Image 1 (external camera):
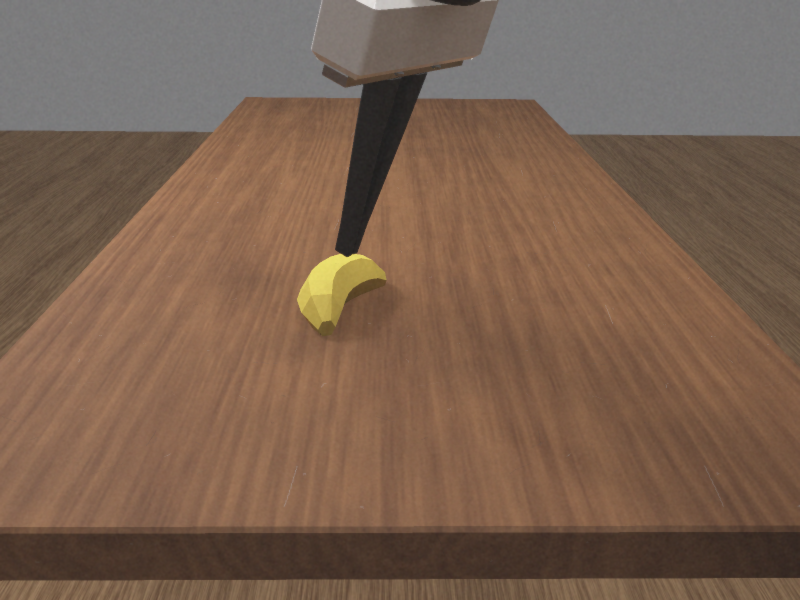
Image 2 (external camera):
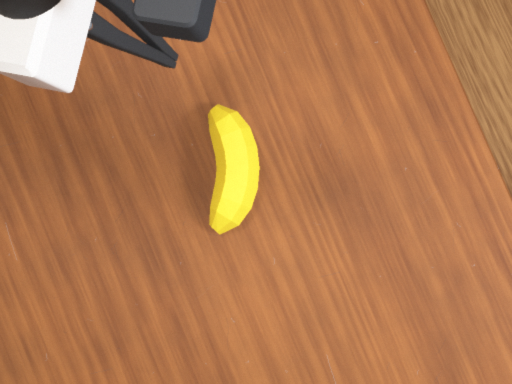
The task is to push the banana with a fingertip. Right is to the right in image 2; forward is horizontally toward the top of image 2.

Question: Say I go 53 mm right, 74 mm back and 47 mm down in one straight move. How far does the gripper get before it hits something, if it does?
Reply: About 87 mm
